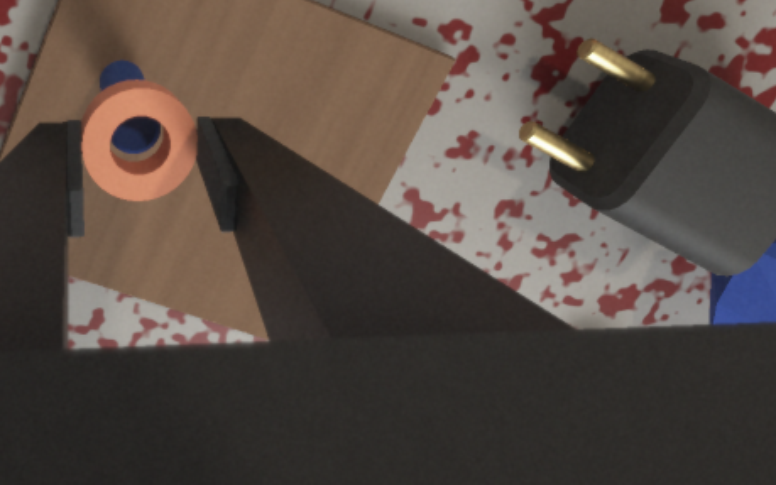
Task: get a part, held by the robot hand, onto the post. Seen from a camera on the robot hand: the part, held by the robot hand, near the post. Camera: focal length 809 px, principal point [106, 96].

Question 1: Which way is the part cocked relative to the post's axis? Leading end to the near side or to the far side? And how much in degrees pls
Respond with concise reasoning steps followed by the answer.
If it were straight, the part would be seen about 21° from end-on
It's seen about 16° from end-on
Its tail end leans 21 - 16 = 5° to the near side, so its leading end points to the far side
Answer: Far side, 5°
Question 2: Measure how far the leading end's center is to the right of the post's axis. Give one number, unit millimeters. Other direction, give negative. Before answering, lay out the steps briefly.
Leading end at [134, 133], post at [135, 131]
Gap along the axis ≈ 1.0 mm
Pushed straight on, it lands at [134, 131]
Its miss has a component of 0.9 px left
Scale that way ≈ 6.11 px/mm
Offset = 0.9 / 6.11 = 0.1 mm
Answer: -0.1
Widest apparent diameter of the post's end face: 41 px
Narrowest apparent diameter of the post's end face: 38 px
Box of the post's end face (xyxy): [114, 112, 155, 150]
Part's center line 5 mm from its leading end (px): [138, 141]
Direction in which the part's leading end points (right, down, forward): [-0.09, -0.21, 0.97]
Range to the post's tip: 13.3 cm
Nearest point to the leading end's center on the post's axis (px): [135, 133]
